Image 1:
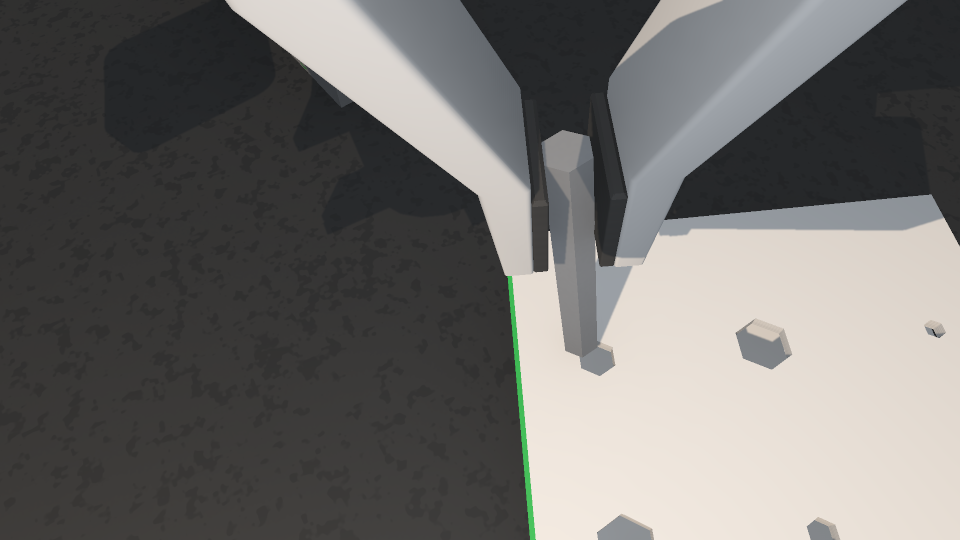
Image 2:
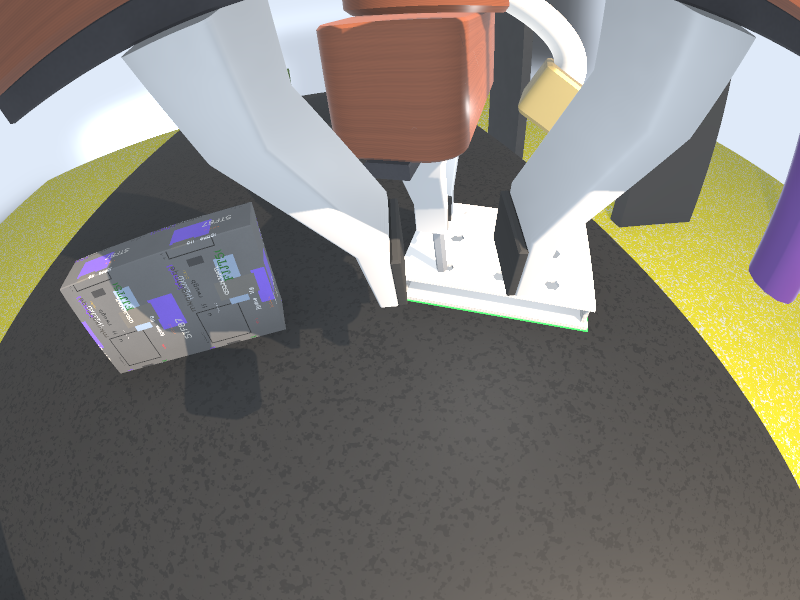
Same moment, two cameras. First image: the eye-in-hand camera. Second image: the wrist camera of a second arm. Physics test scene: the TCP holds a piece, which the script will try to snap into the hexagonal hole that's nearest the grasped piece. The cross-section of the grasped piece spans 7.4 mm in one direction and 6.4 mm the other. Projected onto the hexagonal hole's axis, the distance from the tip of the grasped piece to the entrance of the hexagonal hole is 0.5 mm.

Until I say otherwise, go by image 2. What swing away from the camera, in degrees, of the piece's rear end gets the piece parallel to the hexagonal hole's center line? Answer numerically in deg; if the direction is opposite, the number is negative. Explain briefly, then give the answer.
If it were straight, the piece would be seen about 47° from end-on
It's seen about 44° from end-on
Its rear end leans 47 - 44 = 3° towards the camera, so its tip points away from the camera
So: 3

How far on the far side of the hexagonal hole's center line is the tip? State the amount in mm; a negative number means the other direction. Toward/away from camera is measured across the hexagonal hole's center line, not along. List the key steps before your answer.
Image 2: tip at [442, 268], hexagonal hole at [448, 267]
Image 1: tip at [580, 341], hexagonal hole at [596, 357]
Let g be the gap along the axis, d the offset away from image 2's camera, and s the offset to the right in image 2
s ≈ -4.1 mm
In image 2 it looks -1.1 mm out along the axis: 0.74 g + 0.68 d + 0.01 s = -1.1
In image 1 it looks -3.9 mm across the axis (right is positive): 0.86 d + 0.51 s = -3.9
Solving: g = 0.5 mm, d = -2.1 mm
So: -2.1

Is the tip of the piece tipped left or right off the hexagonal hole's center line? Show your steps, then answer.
Tip at [442, 268]
20 mm back along its center line: [439, 246]
If it were straight, that would be at [442, 244]
The difference has a component of 2.6 px left
At about 1.62 px/mm, that's 2.6 / 1.62 = 1.6 mm
Its rear end leans asin(1.6 / 20) = 5° that way, so its tip points right
So: right

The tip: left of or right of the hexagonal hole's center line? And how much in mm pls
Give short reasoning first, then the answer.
Tip at [442, 268], hexagonal hole at [448, 267]
Gap along the axis ≈ 0.5 mm
Pushed straight in, it lands at [441, 269]
Its miss has a component of 6.3 px left
Scale that way ≈ 1.52 px/mm
Offset = 6.3 / 1.52 = 4.1 mm
So: 4.1 mm left
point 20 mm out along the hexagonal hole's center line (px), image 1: [605, 315]
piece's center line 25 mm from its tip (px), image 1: [575, 275]
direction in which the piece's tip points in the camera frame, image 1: [0.17, 0.54, 0.83]
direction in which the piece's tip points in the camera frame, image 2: [0.15, 0.62, 0.77]
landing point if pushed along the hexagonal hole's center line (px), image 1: [579, 341]

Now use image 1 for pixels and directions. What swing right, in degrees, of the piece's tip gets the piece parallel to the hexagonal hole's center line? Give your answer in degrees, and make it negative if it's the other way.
-5

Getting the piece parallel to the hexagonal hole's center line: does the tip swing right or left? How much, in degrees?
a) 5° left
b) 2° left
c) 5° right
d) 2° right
a
